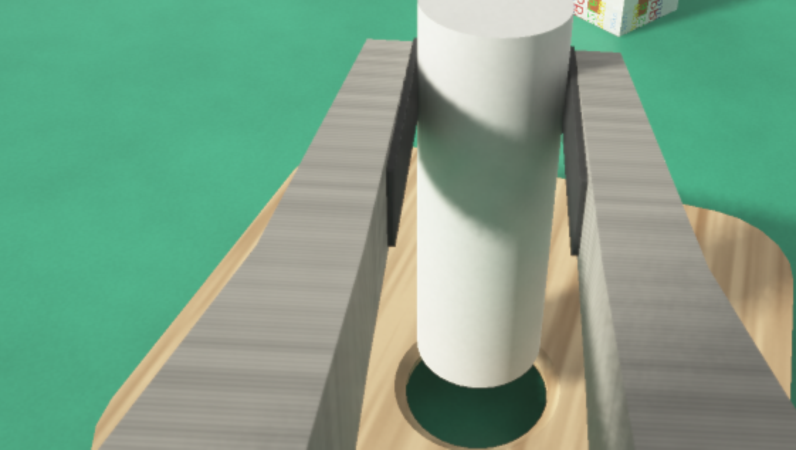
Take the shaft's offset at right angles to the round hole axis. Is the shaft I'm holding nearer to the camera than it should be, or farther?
It's farther than it should be.
